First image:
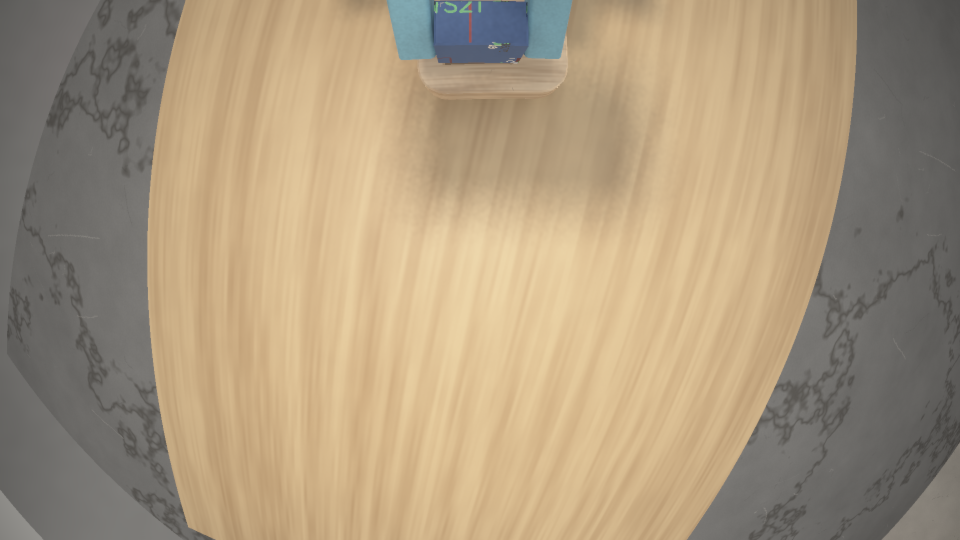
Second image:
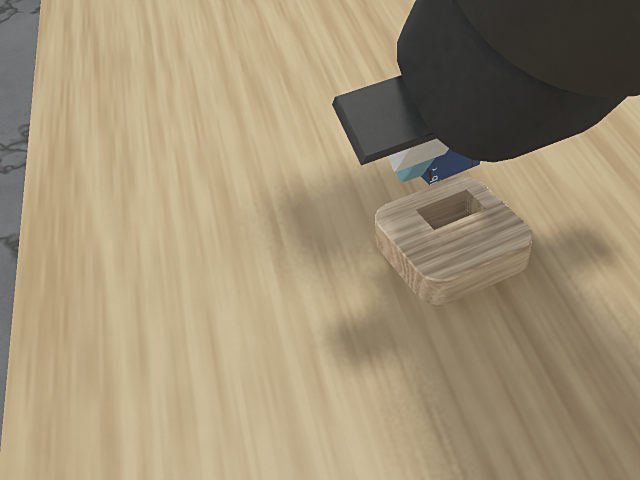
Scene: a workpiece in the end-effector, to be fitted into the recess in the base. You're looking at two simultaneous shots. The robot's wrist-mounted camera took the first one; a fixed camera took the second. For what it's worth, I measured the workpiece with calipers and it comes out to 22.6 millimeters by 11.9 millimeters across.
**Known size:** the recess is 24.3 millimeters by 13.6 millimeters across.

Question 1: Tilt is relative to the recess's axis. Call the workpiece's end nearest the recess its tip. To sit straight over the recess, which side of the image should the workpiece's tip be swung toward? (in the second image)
Left
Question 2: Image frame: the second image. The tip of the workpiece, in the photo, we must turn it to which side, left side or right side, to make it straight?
left
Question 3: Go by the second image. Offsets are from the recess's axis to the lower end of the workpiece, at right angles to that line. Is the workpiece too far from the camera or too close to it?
Too far from the camera, by 4.3 mm.
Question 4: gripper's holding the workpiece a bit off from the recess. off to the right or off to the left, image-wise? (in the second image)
to the left
